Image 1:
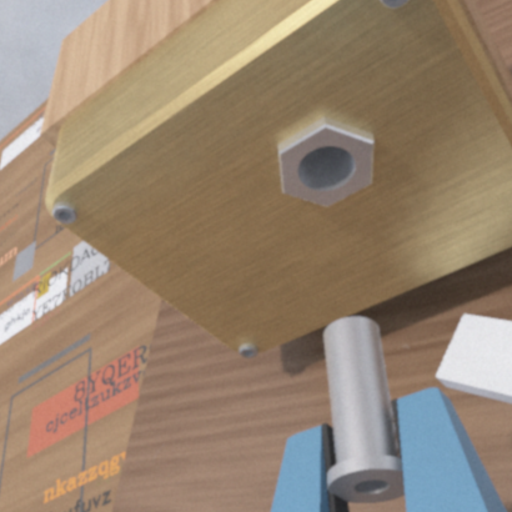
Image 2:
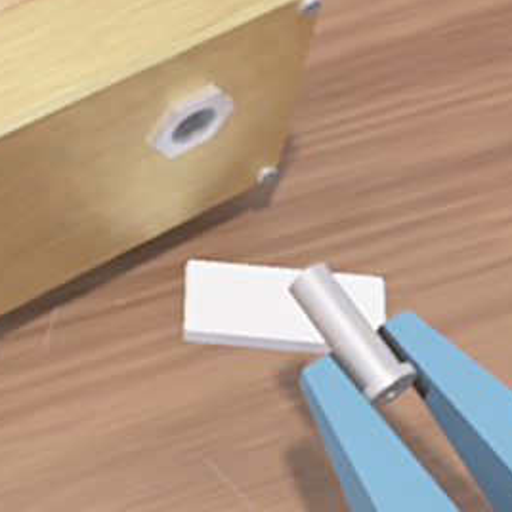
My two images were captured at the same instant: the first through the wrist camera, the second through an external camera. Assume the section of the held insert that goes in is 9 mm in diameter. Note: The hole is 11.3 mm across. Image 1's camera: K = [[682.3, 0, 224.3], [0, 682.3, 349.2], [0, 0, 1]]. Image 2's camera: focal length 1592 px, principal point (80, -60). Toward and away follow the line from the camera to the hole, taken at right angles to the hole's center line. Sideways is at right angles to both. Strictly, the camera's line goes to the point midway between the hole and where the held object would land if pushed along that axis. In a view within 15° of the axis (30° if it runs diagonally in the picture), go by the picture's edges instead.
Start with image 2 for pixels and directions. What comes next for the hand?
It's lined up and straight, so slide it straight in.
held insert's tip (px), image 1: (351, 333)
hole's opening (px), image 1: (326, 169)
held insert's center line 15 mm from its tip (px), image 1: (361, 413)
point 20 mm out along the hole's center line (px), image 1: (335, 244)
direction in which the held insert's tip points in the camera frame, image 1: [0.00, -0.82, 0.57]
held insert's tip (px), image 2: (306, 277)
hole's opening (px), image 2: (193, 126)
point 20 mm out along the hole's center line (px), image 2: (247, 200)
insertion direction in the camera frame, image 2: [-0.50, -0.68, 0.53]
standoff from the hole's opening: 39.8 mm
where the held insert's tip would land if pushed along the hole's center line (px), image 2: (195, 126)
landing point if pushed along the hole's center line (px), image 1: (330, 169)
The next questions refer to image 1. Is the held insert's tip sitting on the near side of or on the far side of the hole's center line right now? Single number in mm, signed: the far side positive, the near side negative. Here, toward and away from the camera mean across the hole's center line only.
0.2
